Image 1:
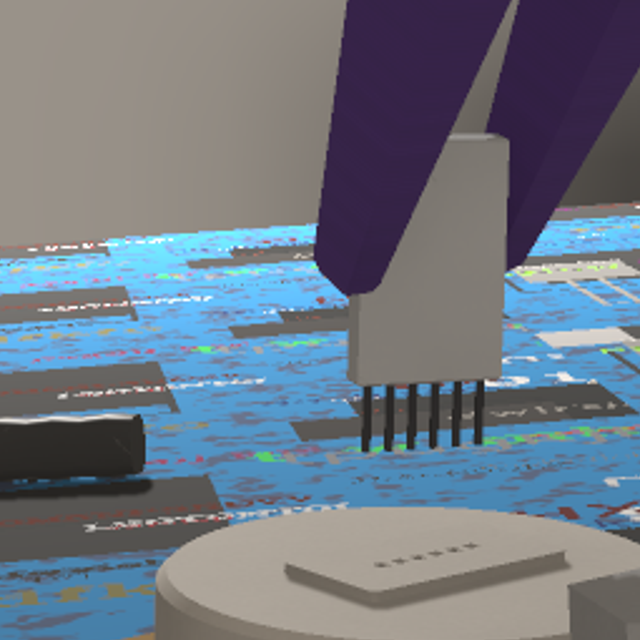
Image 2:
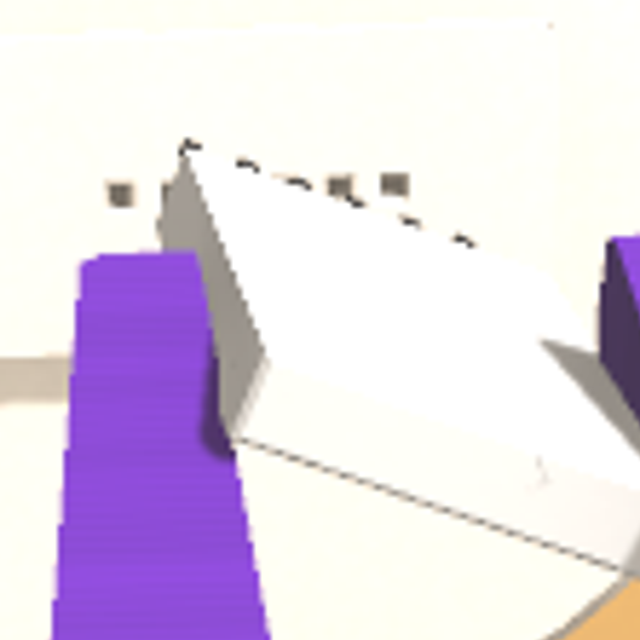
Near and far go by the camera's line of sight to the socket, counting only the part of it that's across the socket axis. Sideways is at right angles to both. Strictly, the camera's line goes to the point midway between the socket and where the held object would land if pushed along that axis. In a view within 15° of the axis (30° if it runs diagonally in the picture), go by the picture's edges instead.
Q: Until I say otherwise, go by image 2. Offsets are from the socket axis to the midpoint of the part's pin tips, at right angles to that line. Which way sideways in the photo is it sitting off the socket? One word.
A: right
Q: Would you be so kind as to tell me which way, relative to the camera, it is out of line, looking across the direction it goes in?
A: Toward the camera
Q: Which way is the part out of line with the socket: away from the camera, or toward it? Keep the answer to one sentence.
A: It is out of line toward the camera.
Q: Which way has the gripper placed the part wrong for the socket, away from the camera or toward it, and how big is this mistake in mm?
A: Toward the camera, 2 mm.
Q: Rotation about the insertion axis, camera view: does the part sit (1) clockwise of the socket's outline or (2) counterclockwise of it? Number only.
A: 1
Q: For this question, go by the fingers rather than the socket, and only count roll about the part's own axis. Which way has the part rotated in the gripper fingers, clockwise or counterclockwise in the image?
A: Clockwise
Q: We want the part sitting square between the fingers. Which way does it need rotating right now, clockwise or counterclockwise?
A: It needs rotating counterclockwise, by 22°.
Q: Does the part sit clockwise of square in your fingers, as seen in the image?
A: Yes
